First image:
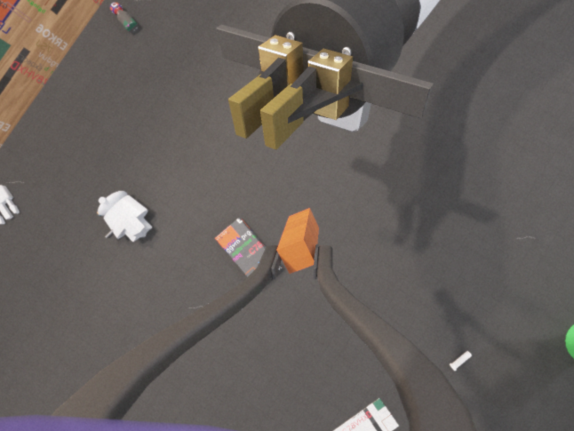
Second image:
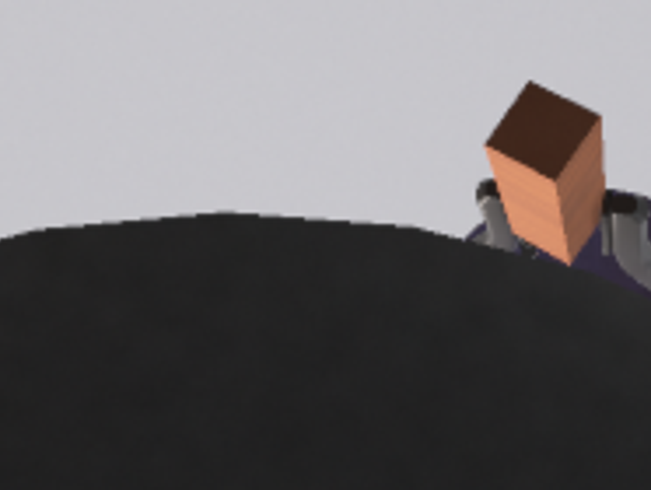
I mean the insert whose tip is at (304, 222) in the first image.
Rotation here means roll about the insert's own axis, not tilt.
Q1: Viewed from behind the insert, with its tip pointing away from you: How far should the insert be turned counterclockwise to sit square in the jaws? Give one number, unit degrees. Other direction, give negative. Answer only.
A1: -23
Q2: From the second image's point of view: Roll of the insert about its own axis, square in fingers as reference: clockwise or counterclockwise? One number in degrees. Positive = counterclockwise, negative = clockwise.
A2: -23
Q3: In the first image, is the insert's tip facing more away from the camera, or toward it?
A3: Away
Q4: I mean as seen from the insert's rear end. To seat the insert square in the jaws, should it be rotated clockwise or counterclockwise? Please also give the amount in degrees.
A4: 23 deg clockwise
